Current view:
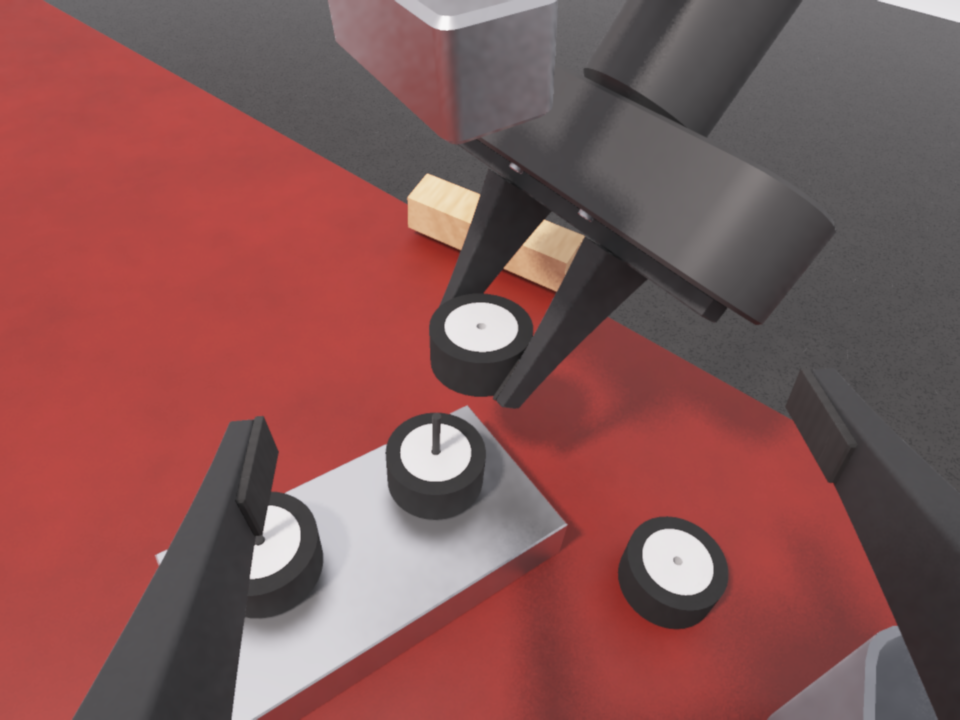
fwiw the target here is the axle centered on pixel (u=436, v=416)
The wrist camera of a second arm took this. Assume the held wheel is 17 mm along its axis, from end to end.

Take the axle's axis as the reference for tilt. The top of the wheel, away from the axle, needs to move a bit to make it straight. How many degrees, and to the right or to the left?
2° to the right
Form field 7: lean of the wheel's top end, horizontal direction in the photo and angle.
Left, 2°
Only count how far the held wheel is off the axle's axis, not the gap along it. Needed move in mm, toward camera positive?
25.8 mm
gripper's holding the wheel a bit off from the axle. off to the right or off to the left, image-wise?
to the right
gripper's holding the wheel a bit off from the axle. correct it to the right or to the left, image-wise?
to the left
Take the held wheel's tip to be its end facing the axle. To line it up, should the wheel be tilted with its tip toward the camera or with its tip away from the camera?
Tilt it 2° with its tip away from the camera.
